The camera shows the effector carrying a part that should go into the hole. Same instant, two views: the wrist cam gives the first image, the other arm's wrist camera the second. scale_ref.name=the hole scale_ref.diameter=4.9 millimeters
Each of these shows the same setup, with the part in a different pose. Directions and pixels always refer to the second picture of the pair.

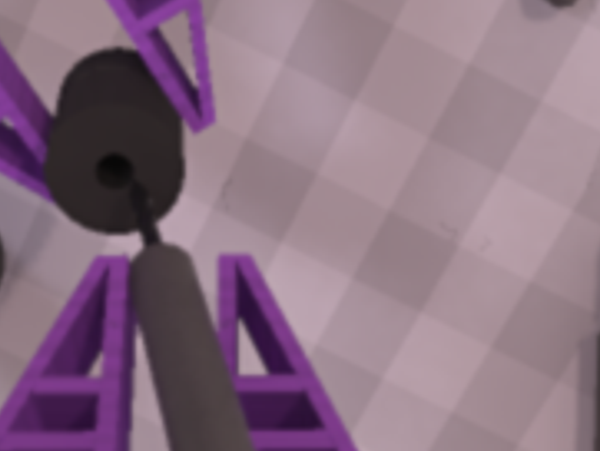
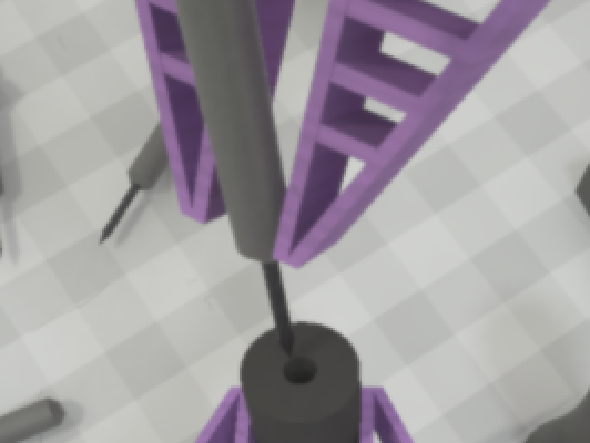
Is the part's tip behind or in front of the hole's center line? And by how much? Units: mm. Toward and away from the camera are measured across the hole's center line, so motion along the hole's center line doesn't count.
behind, 2.4 mm
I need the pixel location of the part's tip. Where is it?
[290, 357]

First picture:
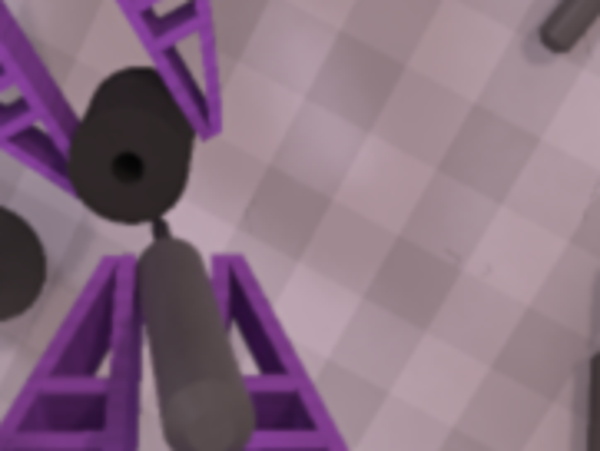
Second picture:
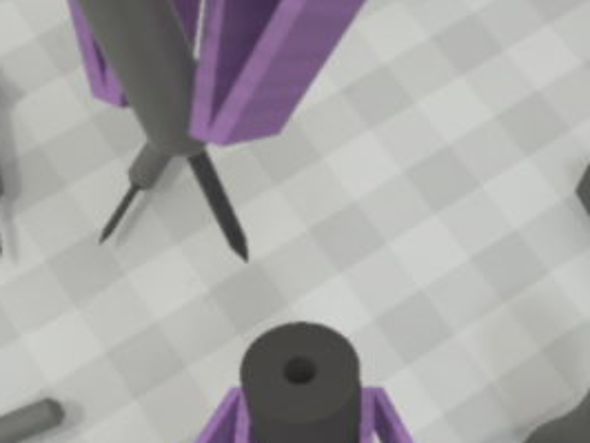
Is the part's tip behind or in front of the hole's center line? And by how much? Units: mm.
behind, 3.6 mm
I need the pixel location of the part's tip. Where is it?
[247, 261]

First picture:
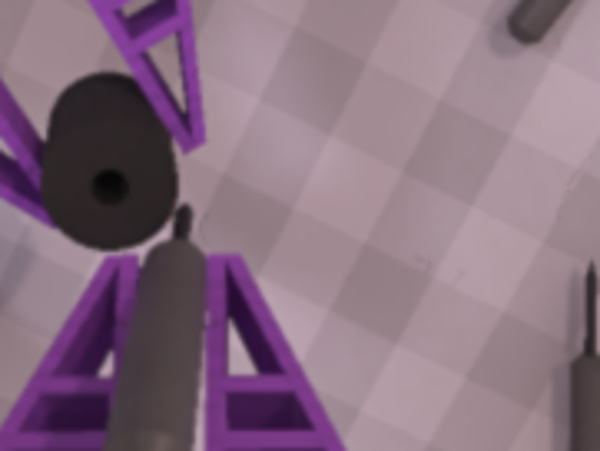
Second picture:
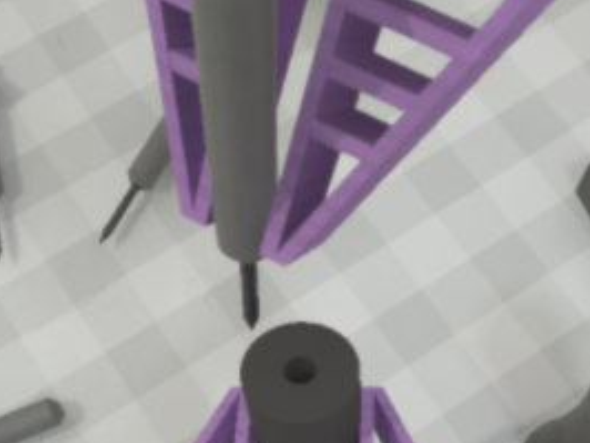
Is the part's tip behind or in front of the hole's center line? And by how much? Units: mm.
behind, 7.8 mm
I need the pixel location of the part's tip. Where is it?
[252, 330]

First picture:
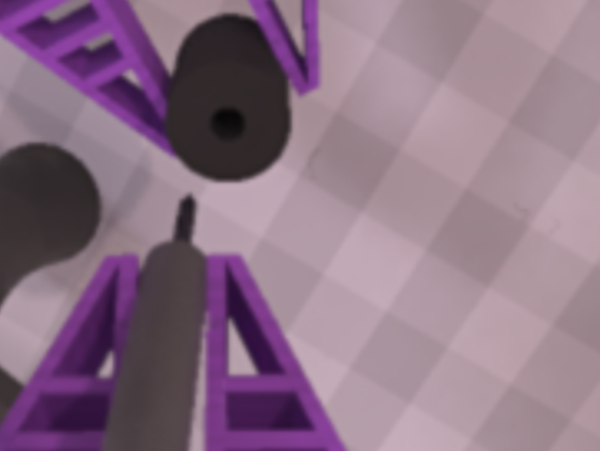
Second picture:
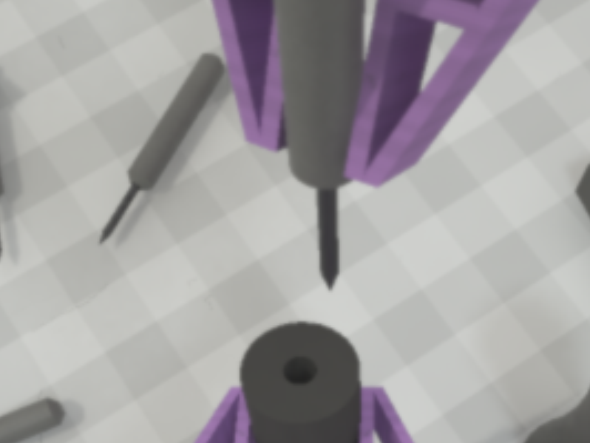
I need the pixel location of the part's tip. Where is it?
[330, 290]

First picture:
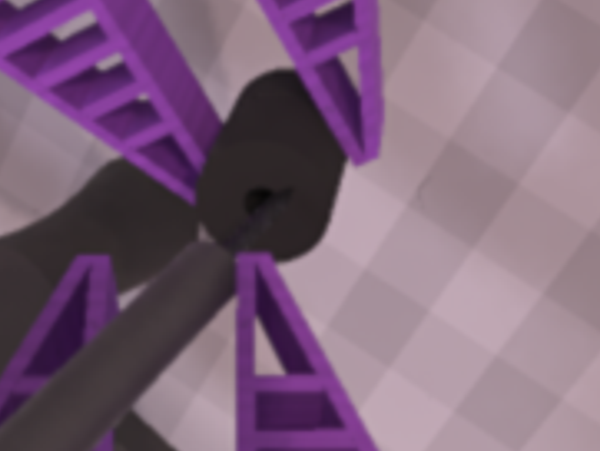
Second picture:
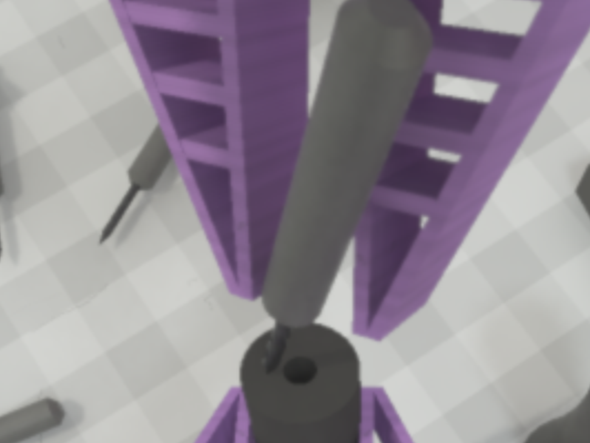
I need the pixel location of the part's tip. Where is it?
[267, 373]

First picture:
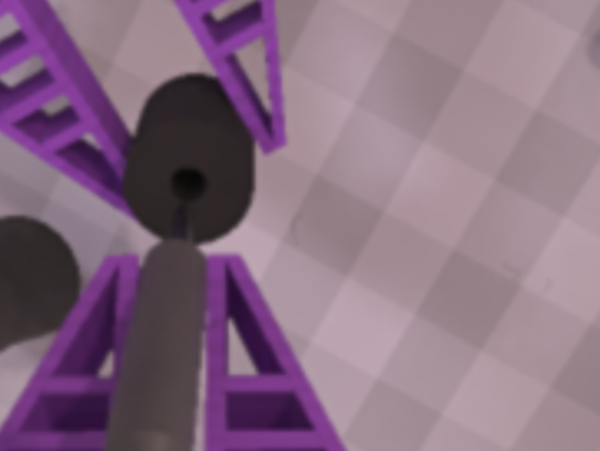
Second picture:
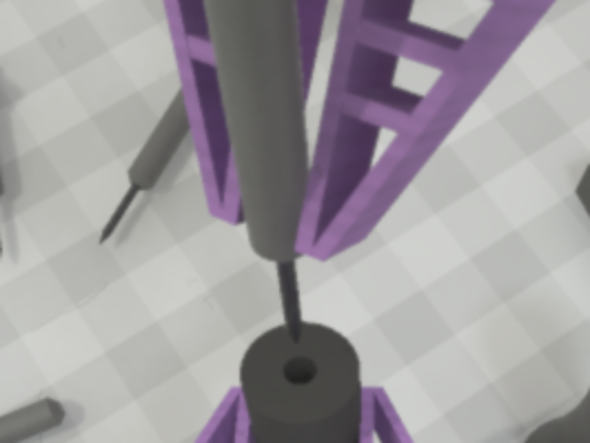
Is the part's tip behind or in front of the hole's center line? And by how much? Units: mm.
0.0 mm
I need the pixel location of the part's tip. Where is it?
[296, 342]
